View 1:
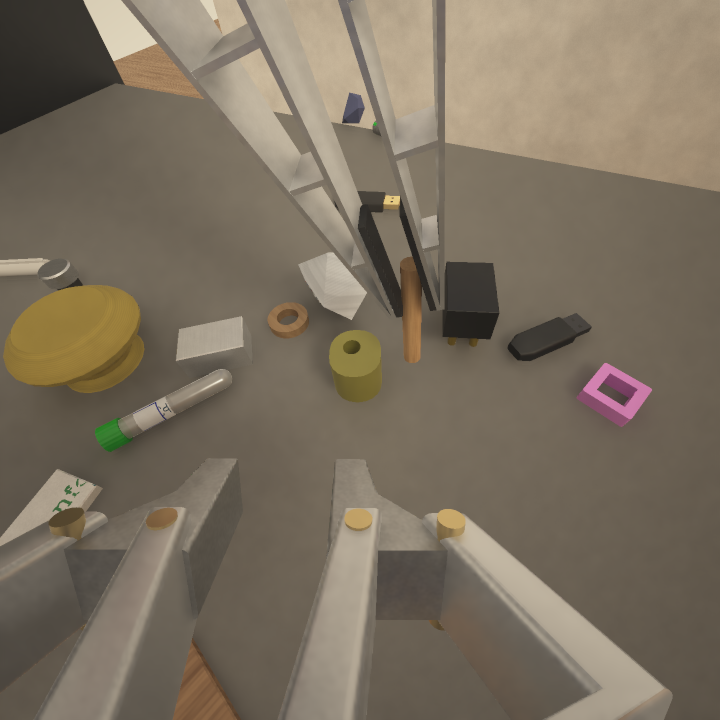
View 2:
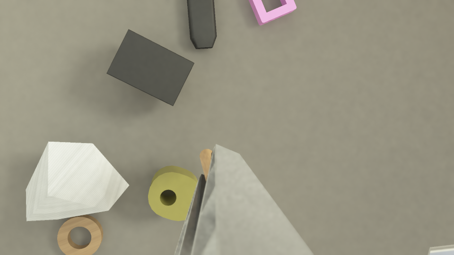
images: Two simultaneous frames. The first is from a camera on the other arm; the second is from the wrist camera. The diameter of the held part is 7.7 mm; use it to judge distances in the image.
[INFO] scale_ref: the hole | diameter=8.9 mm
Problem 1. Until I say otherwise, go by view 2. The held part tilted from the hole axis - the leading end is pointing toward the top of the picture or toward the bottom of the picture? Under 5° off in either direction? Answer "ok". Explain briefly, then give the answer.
Leading end at (206, 156)
20 mm back along its center line: (209, 163)
If it were straight, that would be at (210, 161)
The difference has a component of 2.0 px toward the bottom of the picture
At about 2.06 px/mm, that's 2.0 / 2.06 = 1.0 mm
Its rear end leans asin(1.0 / 20) = 3° that way, so its leading end points toward the top of the picture
Answer: ok
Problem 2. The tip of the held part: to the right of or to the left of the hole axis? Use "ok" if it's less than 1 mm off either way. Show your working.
Leading end at (206, 156), hole at (168, 197)
Gap along the axis ≈ 6.2 mm
Pushed straight in, it lands at (205, 154)
Its miss has a component of 37.9 px to the right
Scale that way ≈ 1.84 px/mm
Offset = 37.9 / 1.84 = 20.6 mm
Answer: Right
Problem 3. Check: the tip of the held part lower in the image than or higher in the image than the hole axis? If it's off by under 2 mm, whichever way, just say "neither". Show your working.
Leading end at (206, 156), hole at (168, 197)
Gap along the axis ≈ 6.2 mm
Pushed straight in, it lands at (205, 154)
Its miss has a component of 42.2 px toward the top of the picture
Scale that way ≈ 1.82 px/mm
Offset = 42.2 / 1.82 = 23.2 mm
Answer: Higher
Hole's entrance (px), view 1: (351, 347)
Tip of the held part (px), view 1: (412, 356)
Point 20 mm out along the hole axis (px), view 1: (347, 320)
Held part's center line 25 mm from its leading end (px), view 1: (411, 320)
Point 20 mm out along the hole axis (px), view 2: (167, 207)
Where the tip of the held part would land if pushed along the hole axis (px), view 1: (411, 364)
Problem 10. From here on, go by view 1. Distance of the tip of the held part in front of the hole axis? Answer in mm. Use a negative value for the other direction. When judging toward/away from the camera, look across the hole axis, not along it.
11.6
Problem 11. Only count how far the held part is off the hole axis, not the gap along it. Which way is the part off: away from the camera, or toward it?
toward
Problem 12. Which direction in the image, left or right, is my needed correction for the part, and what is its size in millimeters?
Left, 28.8 mm
